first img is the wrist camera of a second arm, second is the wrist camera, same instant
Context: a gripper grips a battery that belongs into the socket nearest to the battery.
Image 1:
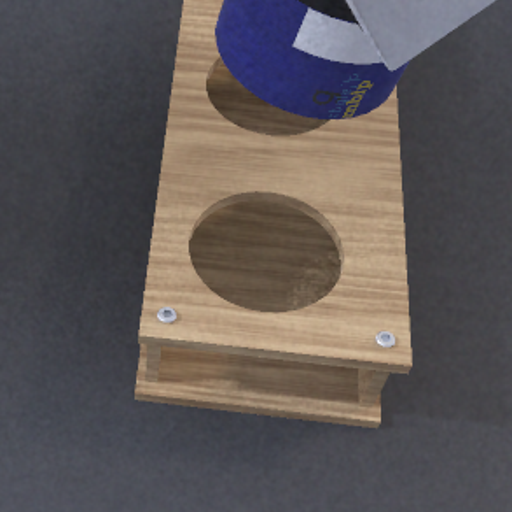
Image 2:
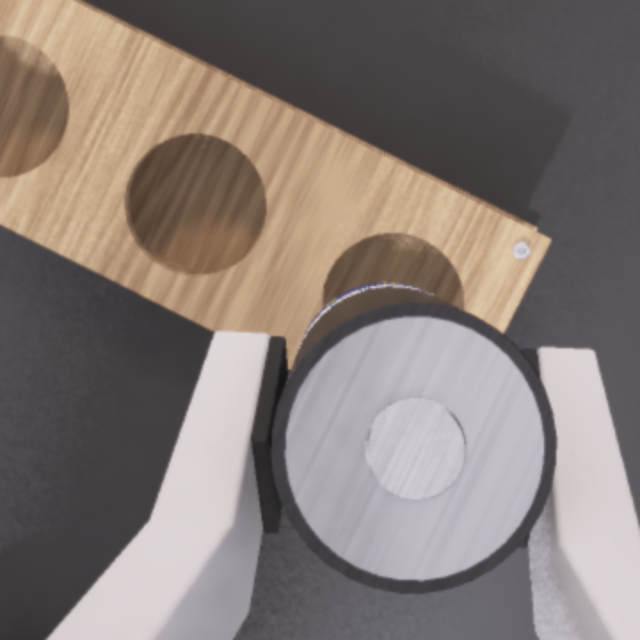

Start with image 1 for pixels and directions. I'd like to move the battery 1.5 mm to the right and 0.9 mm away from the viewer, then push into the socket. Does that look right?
No. Swing the battery's tail end 9° to the left, pivoting on its tip. Then make that move, and guide it straight in.
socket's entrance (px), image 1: [266, 249]
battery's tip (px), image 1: [306, 51]
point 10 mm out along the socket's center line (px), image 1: [273, 219]
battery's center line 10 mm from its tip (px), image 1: [327, 3]
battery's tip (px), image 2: [385, 372]
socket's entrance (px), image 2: [392, 304]
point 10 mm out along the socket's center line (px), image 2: [392, 312]
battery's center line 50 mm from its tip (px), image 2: [407, 427]
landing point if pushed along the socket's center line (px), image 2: [392, 311]
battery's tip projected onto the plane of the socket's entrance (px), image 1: [258, 250]
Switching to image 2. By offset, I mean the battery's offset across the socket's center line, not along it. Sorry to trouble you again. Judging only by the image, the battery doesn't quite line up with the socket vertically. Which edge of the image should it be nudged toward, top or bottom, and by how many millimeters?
Top, 1.8 mm
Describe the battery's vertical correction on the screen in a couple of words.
Move it up
